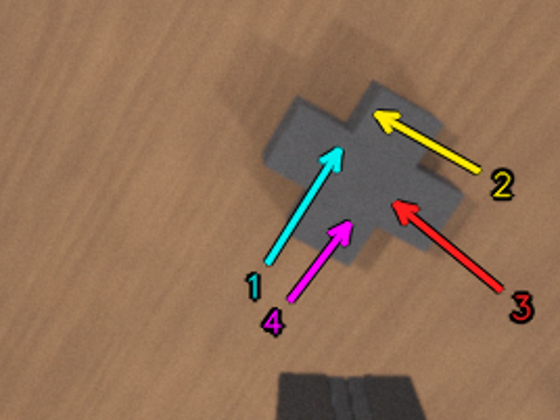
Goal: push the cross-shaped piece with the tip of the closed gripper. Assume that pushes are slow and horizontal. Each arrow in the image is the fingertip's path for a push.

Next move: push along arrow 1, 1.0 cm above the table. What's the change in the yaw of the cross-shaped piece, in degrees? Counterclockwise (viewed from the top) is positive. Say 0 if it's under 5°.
-23
